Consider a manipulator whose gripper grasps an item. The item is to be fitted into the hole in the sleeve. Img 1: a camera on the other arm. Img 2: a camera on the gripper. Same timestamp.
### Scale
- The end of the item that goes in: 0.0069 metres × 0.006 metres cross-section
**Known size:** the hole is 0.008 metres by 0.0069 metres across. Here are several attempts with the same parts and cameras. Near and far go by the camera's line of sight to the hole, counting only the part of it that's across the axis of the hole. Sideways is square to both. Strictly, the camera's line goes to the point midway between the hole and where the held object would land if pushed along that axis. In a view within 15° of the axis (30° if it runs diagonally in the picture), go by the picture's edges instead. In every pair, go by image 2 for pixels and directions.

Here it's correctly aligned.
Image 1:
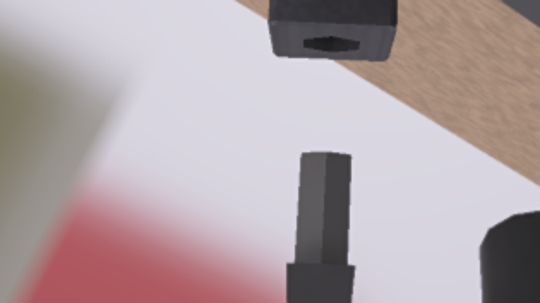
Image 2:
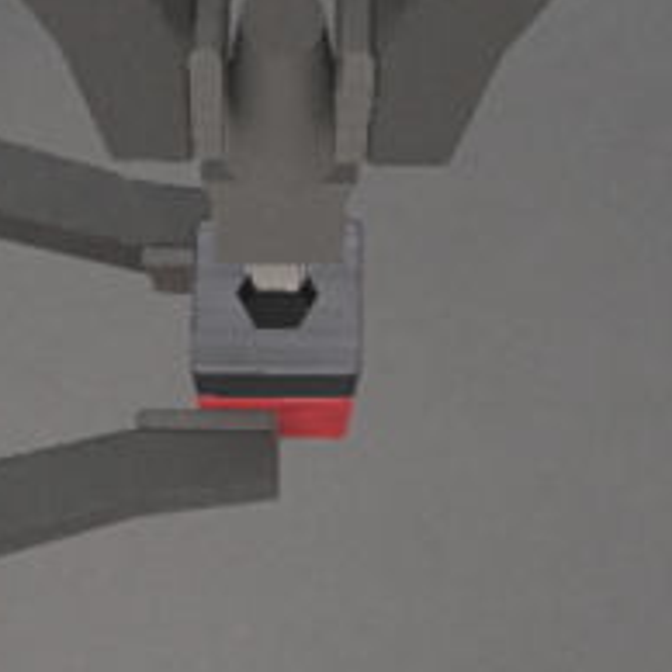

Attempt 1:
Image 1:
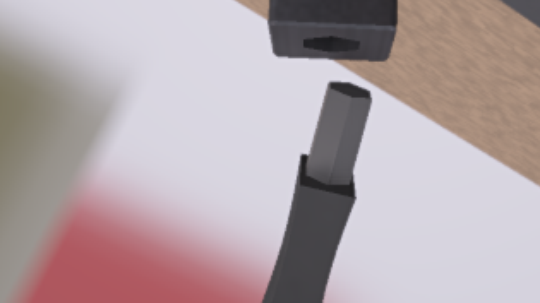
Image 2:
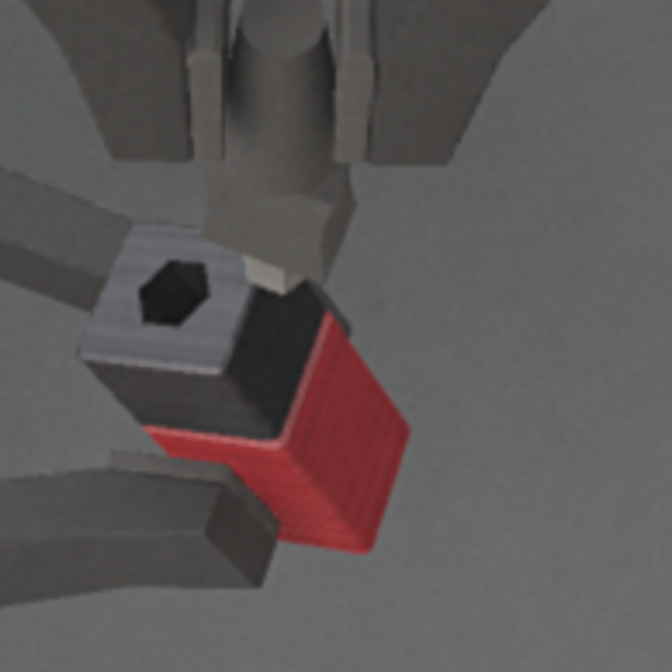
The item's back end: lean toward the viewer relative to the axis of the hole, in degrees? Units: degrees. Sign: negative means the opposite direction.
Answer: 30
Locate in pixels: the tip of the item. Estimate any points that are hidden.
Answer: [278, 258]

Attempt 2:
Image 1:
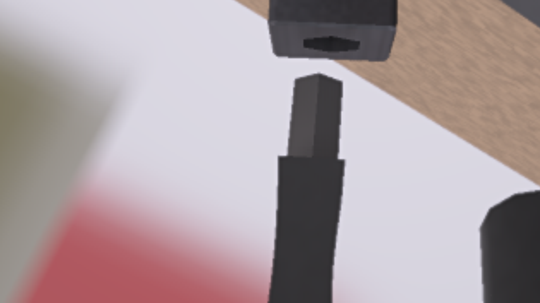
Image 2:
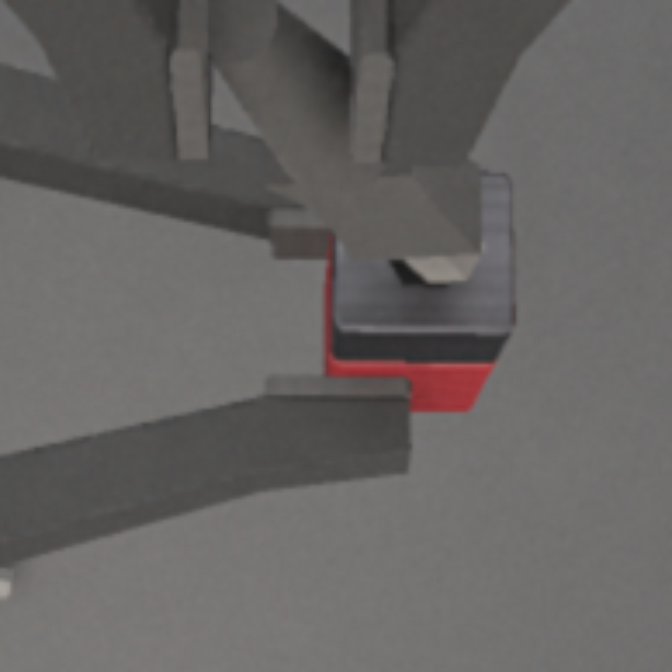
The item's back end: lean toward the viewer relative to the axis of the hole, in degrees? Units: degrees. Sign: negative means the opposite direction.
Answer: 7
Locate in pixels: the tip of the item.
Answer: [448, 249]

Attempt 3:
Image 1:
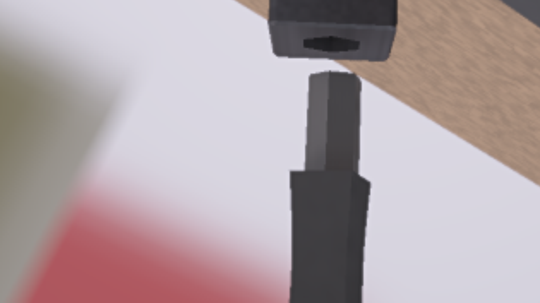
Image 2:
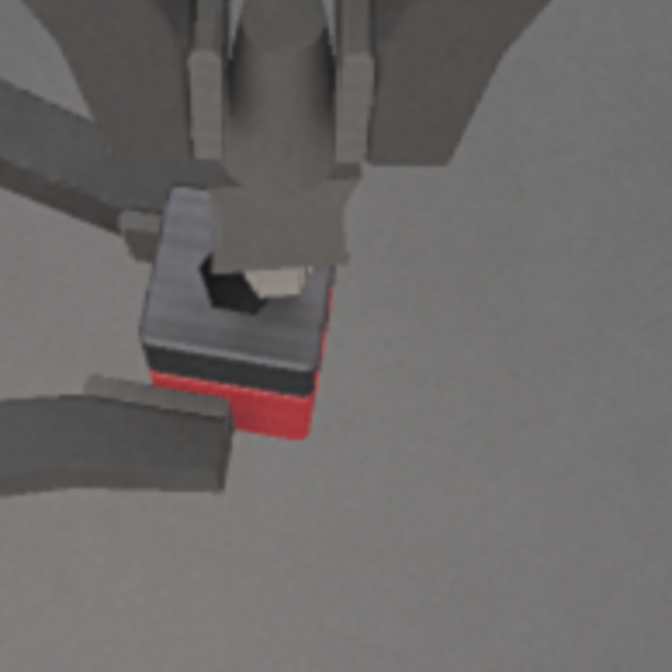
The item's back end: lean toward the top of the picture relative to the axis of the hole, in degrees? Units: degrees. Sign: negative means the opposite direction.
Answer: 0
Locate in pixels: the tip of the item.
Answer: [276, 264]

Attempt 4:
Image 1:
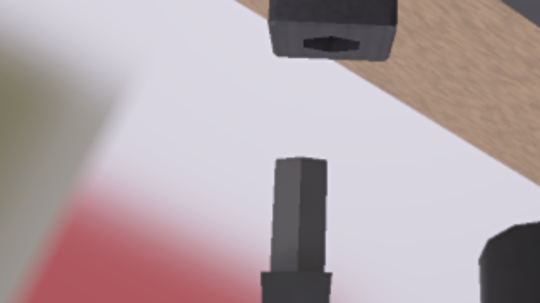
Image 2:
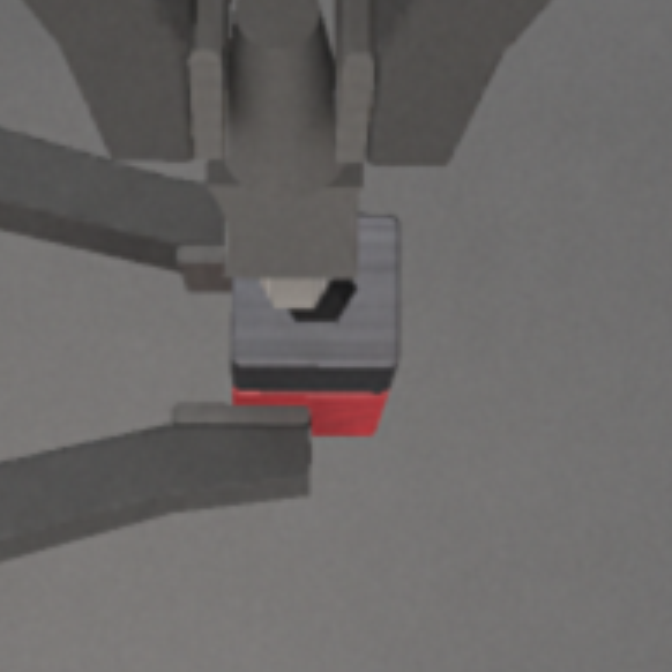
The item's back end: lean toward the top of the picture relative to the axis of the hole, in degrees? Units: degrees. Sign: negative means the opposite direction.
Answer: 1
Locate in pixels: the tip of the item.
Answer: [294, 276]

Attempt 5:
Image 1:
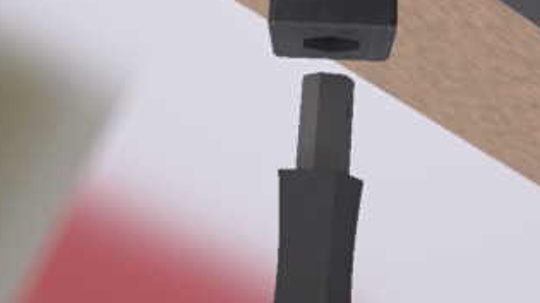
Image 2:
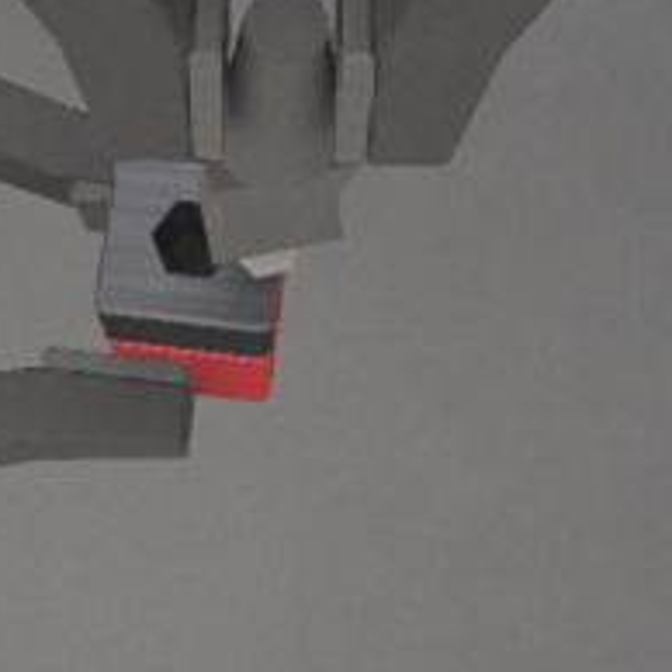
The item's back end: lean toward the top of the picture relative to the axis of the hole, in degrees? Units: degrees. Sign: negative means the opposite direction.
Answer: -1
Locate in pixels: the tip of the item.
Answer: [266, 242]
